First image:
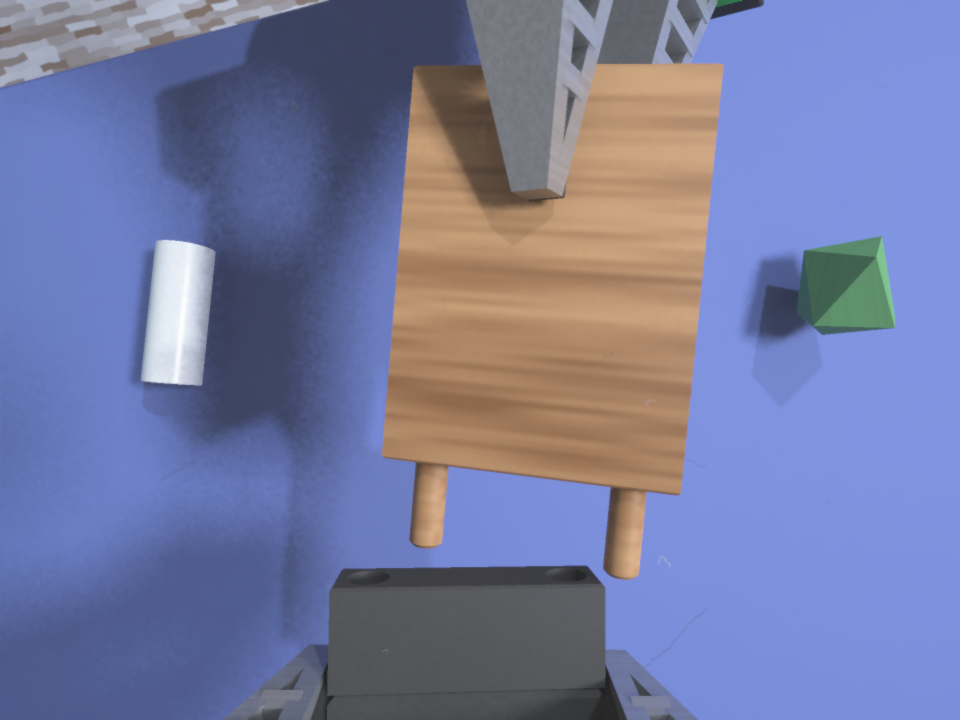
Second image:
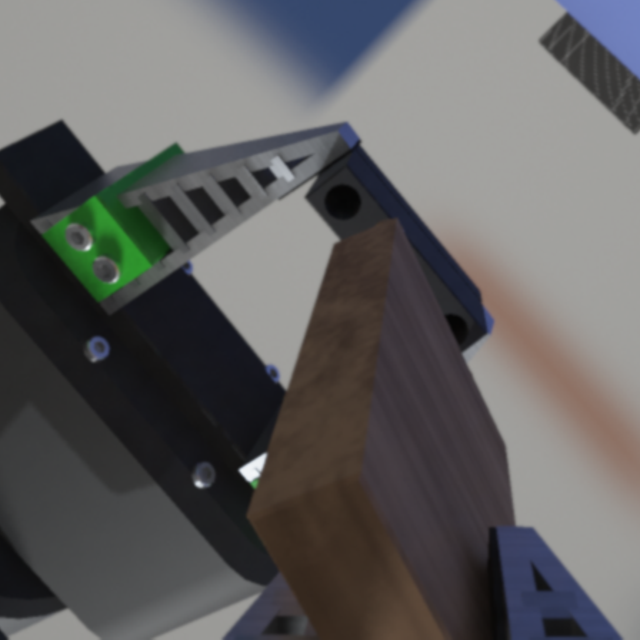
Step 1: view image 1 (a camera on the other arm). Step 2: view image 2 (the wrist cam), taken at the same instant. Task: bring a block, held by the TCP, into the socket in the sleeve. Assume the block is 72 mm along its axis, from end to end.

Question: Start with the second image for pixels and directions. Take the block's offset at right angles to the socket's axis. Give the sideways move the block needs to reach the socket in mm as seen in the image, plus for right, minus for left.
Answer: -5 mm
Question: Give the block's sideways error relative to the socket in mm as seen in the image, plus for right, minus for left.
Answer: +5 mm
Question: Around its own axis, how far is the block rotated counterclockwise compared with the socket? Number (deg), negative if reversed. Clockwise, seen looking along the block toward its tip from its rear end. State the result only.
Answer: -15
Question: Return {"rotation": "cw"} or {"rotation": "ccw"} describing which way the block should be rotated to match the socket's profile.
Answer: {"rotation": "ccw"}
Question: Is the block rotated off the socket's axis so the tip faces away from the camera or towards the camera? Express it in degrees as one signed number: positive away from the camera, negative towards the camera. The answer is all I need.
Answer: -6
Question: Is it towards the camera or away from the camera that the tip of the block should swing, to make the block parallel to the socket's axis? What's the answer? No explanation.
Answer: away
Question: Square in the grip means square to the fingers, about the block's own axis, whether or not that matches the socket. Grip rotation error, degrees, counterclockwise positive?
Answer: +25°
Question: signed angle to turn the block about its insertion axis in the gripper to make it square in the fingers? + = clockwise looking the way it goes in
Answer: +25°
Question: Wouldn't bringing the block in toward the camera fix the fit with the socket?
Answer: Yes
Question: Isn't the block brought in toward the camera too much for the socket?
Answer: No
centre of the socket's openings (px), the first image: (468,576)
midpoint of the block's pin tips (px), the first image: (519,558)
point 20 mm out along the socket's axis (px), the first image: (469,444)
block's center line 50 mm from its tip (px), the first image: (549,231)
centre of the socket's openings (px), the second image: (397,267)
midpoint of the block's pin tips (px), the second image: (424,306)
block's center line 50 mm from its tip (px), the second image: (417,508)
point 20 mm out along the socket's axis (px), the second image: (392,309)
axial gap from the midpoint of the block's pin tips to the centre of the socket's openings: 3 mm
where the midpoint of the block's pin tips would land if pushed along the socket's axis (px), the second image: (424,301)
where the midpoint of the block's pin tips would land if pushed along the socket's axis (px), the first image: (519,575)
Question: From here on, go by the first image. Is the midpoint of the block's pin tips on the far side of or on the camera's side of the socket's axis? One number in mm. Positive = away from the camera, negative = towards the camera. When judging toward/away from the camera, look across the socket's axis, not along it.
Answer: 1
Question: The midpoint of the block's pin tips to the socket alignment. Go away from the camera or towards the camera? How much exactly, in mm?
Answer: towards, 1 mm
